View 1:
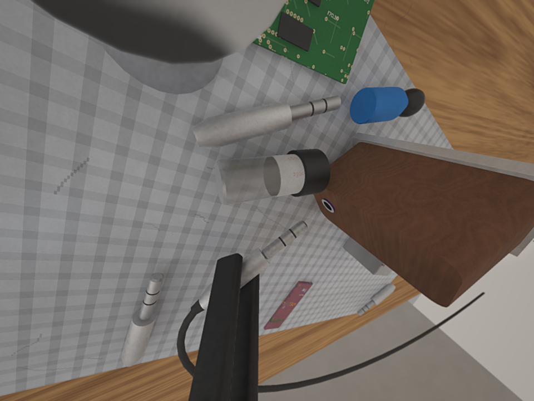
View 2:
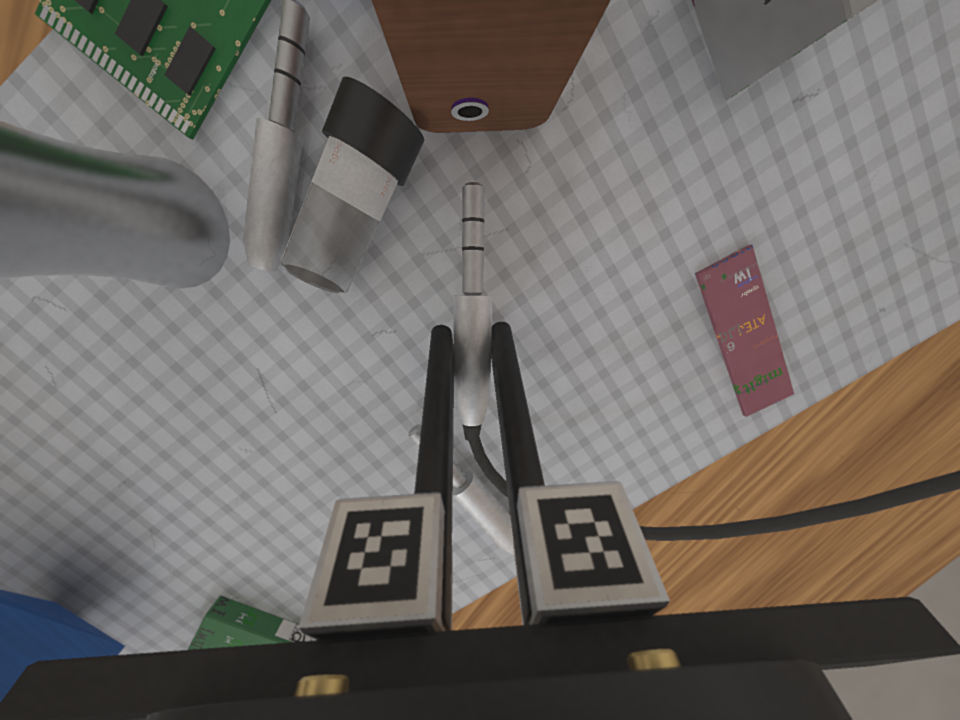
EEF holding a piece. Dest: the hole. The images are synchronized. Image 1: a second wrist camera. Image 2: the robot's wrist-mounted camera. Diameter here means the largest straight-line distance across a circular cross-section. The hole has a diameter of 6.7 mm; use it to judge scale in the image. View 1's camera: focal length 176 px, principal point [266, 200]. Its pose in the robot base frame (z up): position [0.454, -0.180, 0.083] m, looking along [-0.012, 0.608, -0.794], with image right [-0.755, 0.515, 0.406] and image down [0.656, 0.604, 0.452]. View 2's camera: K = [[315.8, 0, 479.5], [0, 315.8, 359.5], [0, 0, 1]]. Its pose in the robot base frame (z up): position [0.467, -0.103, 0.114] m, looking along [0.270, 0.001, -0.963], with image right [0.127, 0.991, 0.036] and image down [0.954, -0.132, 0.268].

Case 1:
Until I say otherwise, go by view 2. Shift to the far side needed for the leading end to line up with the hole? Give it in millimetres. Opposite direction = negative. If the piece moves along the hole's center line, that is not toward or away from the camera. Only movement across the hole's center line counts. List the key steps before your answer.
View 2: leading end at [473, 184], hole at [469, 111]
View 1: leading end at [305, 223], hole at [327, 205]
Let g be the gap along the axis, d the offset away from view 2's camera, and s the offset to the right in view 2
s ≈ 0.0 mm
In view 2 it looks 15.8 mm out along the axis: 0.92 g + 0.38 d = 15.8
In view 1 it looks 0.0 mm across the axis (down is positive): -0.76 d + 0.66 s = 0.0
Solving: g = 17.2 mm, d = 0.0 mm
Final answer: 0.0
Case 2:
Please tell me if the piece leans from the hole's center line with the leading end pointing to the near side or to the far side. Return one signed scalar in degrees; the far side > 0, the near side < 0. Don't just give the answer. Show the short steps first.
If it were straight, the piece would be seen about 77° from end-on
It's seen about 74° from end-on
Its back end leans 77 - 74 = 3° to the near side, so its leading end points to the far side
Final answer: 3
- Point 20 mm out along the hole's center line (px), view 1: [301, 226]
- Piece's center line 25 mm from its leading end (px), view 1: [271, 250]
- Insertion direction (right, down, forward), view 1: [0.79, -0.60, 0.06]
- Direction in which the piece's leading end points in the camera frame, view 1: [0.80, -0.58, 0.13]
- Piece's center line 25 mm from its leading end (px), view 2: [472, 278]
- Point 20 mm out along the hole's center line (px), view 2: [473, 196]
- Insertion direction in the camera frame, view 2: [-0.05, -0.96, -0.27]
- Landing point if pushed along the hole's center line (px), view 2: [469, 111]
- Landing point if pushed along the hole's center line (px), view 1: [327, 205]
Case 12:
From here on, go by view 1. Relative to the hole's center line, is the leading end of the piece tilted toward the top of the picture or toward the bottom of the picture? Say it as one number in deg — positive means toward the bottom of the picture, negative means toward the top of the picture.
0
